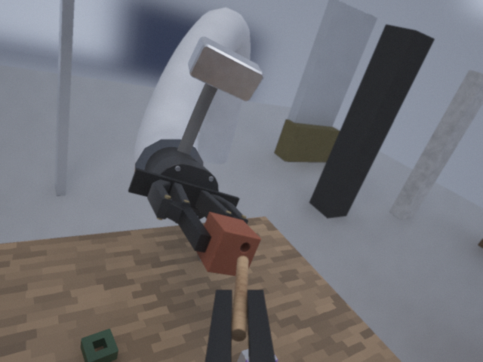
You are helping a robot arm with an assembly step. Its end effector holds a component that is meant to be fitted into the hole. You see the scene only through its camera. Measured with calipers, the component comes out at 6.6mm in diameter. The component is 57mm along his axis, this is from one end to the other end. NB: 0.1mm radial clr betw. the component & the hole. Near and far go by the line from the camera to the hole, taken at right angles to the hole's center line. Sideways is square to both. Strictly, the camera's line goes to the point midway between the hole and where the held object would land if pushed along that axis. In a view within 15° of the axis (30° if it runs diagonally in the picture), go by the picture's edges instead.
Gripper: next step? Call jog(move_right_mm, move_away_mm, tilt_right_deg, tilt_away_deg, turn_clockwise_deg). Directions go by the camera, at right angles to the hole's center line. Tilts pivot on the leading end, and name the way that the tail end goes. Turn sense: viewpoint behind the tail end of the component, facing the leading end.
jog(6.0, 4.0, 20, 15, 0)
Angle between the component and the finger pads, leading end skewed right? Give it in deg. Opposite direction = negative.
3
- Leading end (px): (242, 260)
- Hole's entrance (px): (245, 247)
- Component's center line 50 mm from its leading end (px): (239, 323)
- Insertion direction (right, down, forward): [-0.39, -0.30, 0.87]
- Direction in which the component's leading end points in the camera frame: [0.04, -0.31, 0.95]
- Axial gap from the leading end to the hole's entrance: 12.9 mm
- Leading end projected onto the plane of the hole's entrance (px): (234, 250)
